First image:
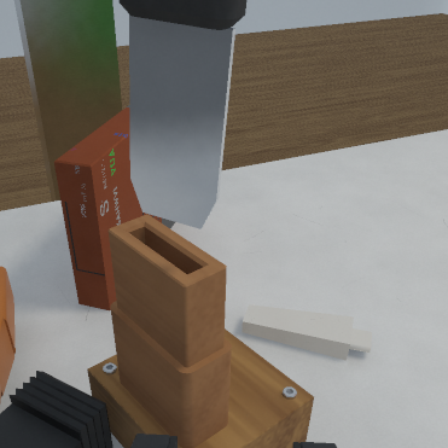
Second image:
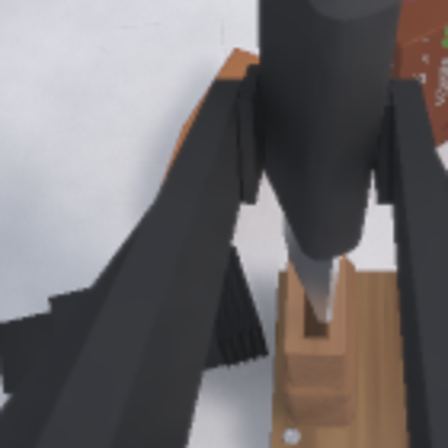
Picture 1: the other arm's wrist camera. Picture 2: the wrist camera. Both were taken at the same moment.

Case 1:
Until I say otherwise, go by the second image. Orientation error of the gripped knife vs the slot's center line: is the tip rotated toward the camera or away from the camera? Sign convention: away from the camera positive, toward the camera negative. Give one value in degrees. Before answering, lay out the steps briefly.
If it were straight, the gripped knife would be seen about 23° from end-on
It's seen about 21° from end-on
Its tail end leans 23 - 21 = 2° toward the camera, so its tip points away from the camera
Final answer: +2
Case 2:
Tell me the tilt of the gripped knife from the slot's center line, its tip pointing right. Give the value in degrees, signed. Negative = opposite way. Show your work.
Tip at x=306, y=290
50 mm back along its center line: x=312, y=179
If it were straight, that would be at x=291, y=170
The difference has a component of 19.2 px right
At about 6.2 px/mm, that's 19.2 / 6.2 = 3.1 mm
Its tail end leans asin(3.1 / 50) = 4° that way, so its tip points left
Final answer: -4
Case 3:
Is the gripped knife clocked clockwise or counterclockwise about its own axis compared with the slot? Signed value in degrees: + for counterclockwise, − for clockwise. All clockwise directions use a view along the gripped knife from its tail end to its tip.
+25
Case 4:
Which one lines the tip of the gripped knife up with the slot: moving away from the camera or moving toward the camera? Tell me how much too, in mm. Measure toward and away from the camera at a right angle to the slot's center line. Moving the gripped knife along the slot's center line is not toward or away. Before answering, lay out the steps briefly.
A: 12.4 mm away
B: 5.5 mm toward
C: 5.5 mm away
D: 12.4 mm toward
The second image: tip at x=306, y=290, slot at x=315, y=284
The first image: tip at x=172, y=220, slot at x=164, y=246
Let g be the gap along the axis, d the offset away from the second image's camera, and s the offset to the right in the second image
s ≈ -2.2 mm
In the second image it looks -1.0 mm out along the axis: 0.4 g + 0.92 d + 0.01 s = -1.0
In the first image it looks 5.8 mm out along the axis: 0.85 g + 0.39 d + 0.35 s = 5.8
Solving: g = 10.3 mm, d = -5.5 mm
Final answer: C
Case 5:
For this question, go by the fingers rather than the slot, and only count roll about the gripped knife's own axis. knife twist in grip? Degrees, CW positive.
-25°
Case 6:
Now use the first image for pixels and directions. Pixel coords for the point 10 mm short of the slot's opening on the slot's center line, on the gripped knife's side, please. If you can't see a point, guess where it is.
x=162, y=210
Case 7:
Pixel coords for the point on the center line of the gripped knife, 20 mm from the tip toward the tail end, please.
x=175, y=133
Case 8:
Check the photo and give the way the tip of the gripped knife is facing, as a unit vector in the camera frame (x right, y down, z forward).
[-0.06, 0.80, 0.59]
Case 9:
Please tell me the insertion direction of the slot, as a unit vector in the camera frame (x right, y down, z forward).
[0.01, 0.79, 0.61]
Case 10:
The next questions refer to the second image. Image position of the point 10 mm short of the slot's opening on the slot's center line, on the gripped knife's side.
x=314, y=266
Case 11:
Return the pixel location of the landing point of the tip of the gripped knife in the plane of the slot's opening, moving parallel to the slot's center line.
x=308, y=308
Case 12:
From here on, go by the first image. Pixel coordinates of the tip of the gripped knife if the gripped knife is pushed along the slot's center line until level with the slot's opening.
x=173, y=258
